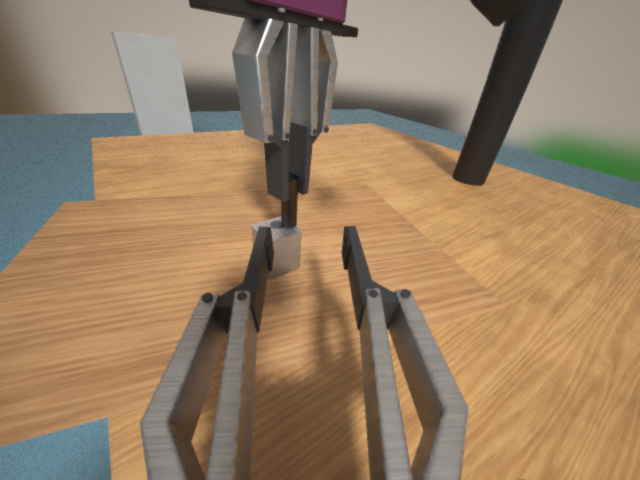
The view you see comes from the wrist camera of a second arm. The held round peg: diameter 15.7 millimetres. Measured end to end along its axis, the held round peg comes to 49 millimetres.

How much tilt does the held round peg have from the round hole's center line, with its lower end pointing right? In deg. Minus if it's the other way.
0
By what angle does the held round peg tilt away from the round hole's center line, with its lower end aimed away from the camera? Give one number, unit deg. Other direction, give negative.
0
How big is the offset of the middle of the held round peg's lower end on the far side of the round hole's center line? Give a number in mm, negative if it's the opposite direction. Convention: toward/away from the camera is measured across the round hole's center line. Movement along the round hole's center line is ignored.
-1.5
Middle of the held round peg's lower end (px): (288, 224)
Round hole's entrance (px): (277, 224)
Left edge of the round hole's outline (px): (269, 224)
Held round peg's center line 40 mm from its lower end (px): (289, 186)
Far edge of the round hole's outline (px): (277, 220)
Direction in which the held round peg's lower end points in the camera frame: [-0.09, 0.81, 0.58]
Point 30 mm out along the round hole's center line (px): (277, 196)
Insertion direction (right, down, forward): [-0.09, 0.81, 0.58]
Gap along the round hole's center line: 1.7 mm
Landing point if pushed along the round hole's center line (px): (288, 225)
